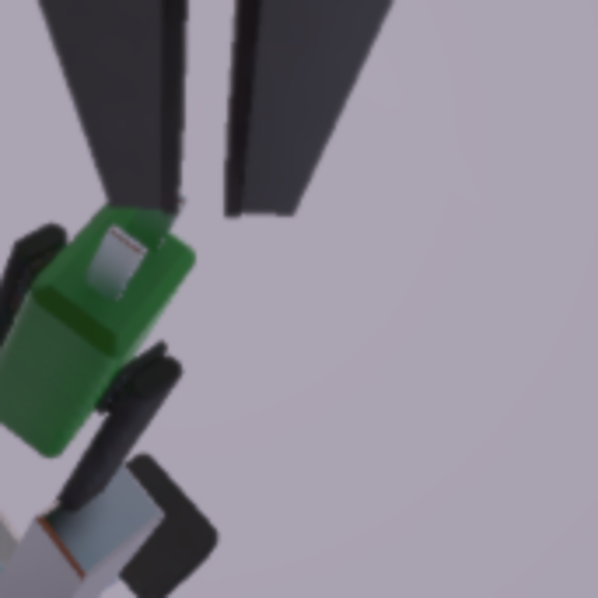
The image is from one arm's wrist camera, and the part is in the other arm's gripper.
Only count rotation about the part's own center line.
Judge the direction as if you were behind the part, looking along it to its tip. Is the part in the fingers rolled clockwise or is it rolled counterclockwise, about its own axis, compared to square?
clockwise
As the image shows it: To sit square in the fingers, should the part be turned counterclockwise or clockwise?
clockwise
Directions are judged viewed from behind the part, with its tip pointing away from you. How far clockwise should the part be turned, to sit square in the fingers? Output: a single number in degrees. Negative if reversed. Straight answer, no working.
-16
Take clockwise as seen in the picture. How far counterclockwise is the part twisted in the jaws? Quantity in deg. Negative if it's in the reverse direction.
+16
